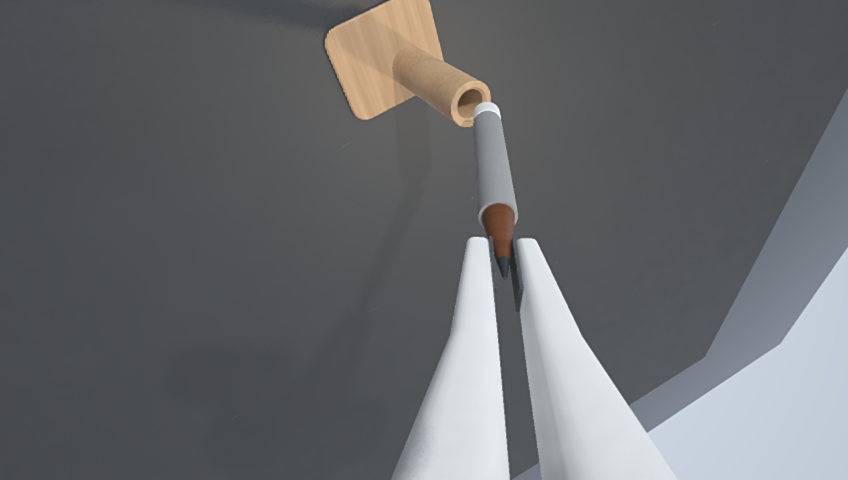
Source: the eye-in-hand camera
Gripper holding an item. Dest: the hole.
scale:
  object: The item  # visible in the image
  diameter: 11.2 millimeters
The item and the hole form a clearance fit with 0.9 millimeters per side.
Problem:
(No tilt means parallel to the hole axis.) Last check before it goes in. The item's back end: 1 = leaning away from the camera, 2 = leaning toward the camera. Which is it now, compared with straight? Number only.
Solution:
2

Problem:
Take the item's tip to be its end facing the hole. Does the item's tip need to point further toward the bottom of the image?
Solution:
Yes

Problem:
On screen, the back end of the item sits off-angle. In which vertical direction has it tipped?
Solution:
Down

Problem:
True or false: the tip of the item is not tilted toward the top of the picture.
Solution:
False
